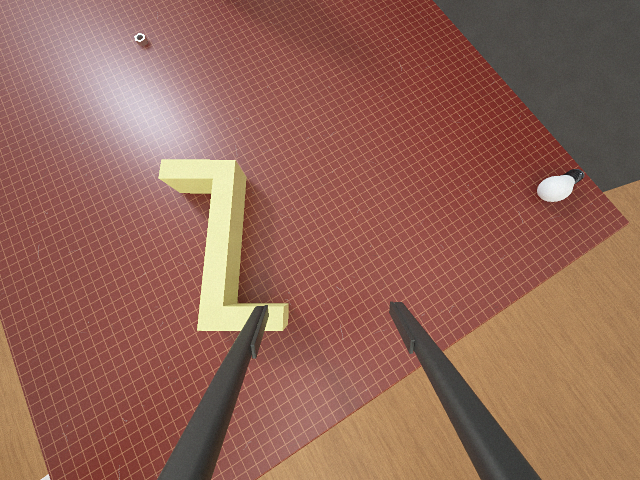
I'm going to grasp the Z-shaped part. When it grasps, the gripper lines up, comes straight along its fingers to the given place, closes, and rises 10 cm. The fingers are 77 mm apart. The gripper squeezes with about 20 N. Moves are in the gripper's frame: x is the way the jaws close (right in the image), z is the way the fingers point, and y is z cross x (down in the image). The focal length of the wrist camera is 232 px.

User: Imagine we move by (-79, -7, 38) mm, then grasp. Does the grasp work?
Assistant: Yes.
